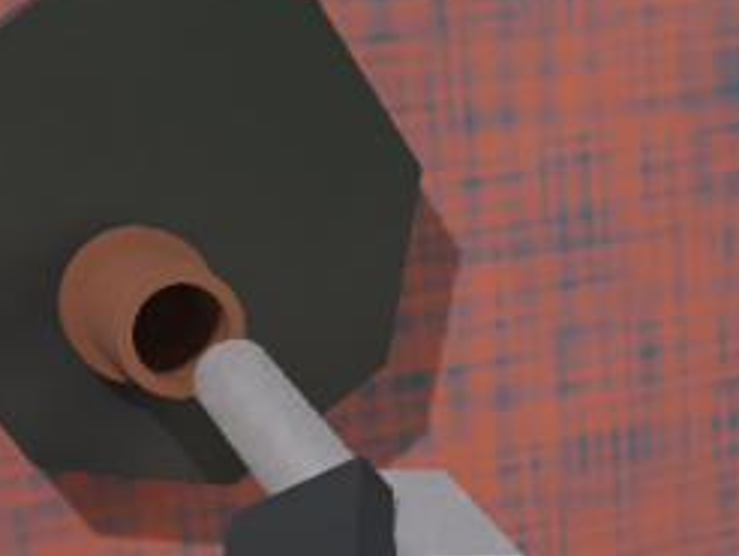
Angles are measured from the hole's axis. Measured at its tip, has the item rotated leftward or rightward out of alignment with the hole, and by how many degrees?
Leftward, 3°
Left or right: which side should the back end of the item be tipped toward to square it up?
Left
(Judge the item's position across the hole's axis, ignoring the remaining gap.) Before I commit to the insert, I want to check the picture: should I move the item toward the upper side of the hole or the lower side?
Move it toward the upper side in the picture.
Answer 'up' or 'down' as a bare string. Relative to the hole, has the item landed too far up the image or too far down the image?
down
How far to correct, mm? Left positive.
4.9 mm
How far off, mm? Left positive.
-4.9 mm
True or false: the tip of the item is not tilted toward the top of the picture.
False
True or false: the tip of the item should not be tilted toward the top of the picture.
True
